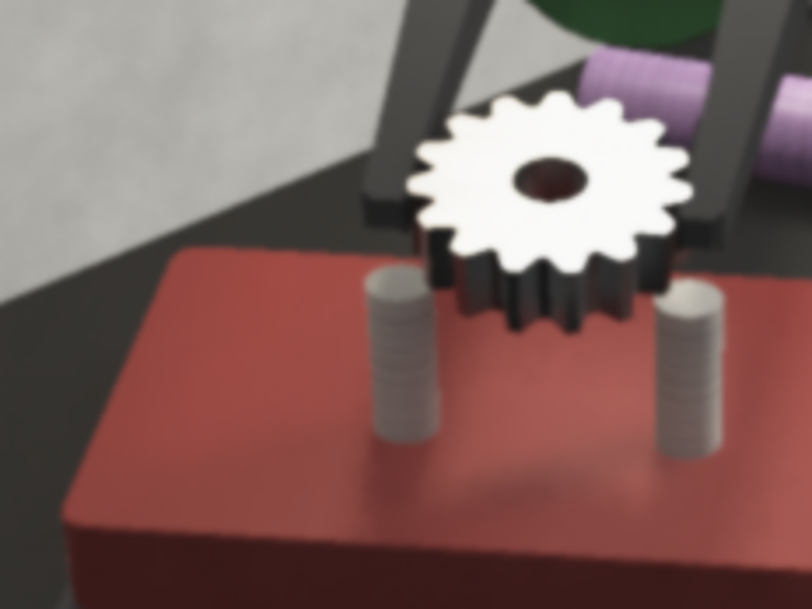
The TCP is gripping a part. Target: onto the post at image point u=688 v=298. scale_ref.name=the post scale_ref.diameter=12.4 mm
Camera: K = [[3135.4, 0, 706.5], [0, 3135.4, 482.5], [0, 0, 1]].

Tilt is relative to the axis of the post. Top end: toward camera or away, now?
toward
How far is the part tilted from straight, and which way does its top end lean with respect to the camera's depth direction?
9 degrees, top end toward the camera
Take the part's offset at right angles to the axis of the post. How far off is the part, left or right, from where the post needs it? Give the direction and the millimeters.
24.5 mm left
